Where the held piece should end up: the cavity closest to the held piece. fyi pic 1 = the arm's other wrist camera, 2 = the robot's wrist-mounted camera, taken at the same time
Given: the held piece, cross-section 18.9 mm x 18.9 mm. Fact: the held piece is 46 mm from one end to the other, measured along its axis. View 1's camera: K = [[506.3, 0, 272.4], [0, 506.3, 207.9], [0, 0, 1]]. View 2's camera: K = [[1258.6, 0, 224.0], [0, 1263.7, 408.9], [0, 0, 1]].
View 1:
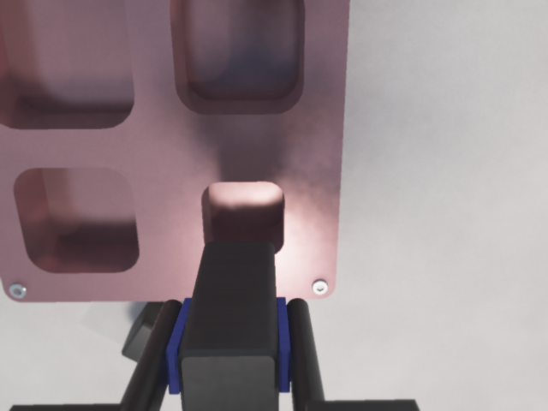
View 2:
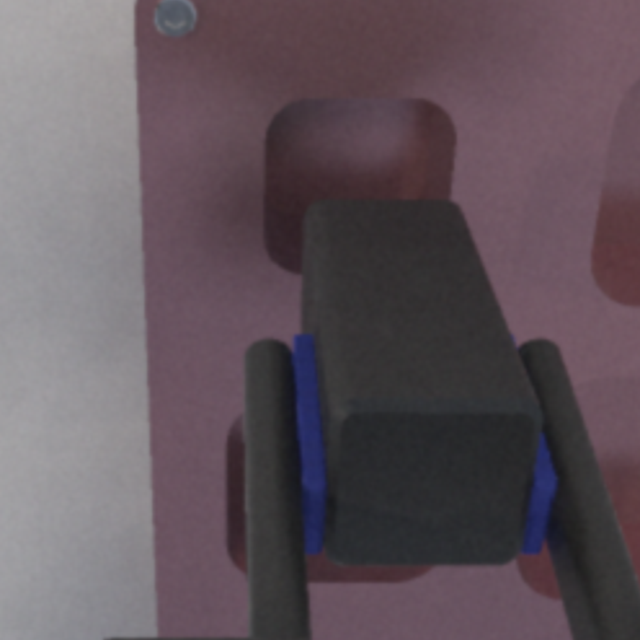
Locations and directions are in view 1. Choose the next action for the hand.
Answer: It's lined up and straight, so push it straight in.
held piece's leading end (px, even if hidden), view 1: [240, 270]
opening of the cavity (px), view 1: [243, 221]
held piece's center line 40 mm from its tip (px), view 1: [231, 371]
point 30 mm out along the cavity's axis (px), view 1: [239, 266]
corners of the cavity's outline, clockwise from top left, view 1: [199, 182], [285, 181], [284, 257], [204, 257]
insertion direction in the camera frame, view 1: [-0.01, -0.39, 0.92]
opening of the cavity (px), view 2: [357, 190]
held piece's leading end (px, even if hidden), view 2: [379, 269]
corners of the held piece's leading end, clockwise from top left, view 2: [311, 203], [455, 203], [442, 330], [306, 330]
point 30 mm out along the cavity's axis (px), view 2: [379, 285]
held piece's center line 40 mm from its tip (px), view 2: [422, 454]
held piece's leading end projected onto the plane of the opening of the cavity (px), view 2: [357, 178]
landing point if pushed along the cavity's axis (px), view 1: [244, 225]
